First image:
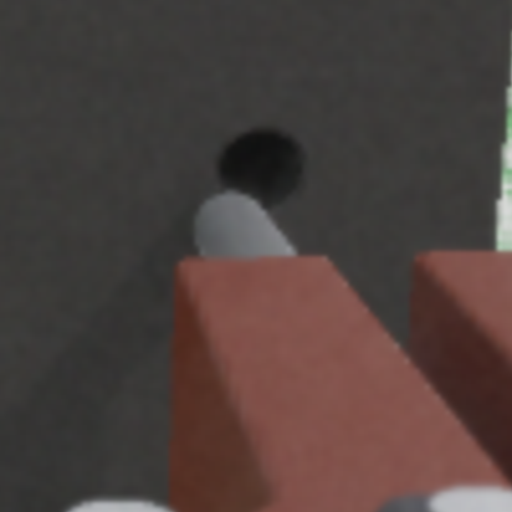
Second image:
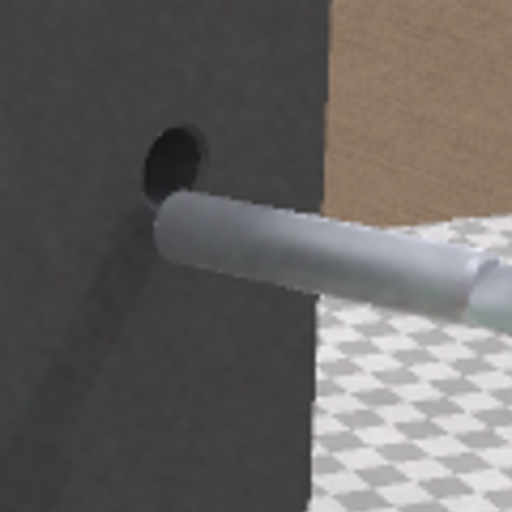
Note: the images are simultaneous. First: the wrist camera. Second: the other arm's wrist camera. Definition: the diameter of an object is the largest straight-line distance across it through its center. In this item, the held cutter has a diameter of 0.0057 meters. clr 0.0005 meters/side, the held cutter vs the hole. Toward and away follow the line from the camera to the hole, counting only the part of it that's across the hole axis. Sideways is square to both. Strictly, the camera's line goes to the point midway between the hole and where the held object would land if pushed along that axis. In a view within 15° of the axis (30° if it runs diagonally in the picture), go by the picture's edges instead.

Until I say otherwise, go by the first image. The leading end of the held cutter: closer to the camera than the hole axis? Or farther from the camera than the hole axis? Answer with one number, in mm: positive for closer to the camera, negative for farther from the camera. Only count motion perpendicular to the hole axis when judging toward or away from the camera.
-1.7
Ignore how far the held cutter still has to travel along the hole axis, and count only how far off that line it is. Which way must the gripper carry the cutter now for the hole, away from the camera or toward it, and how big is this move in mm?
Toward the camera, 1.7 mm.
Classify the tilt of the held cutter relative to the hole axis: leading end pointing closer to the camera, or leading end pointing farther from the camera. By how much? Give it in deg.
3.3° farther
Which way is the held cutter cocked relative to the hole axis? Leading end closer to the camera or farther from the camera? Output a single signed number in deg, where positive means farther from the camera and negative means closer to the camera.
+3.3
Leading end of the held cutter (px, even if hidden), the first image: (228, 226)
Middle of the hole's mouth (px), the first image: (260, 173)
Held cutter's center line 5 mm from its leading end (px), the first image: (240, 243)
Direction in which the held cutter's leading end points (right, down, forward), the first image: [-0.06, -0.33, 0.94]
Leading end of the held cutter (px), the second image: (173, 225)
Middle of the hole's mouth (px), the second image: (175, 169)
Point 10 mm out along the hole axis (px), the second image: (269, 197)
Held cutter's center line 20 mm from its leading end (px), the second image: (373, 267)
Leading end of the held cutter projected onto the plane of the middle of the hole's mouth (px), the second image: (150, 217)
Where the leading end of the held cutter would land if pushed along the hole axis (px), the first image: (223, 215)
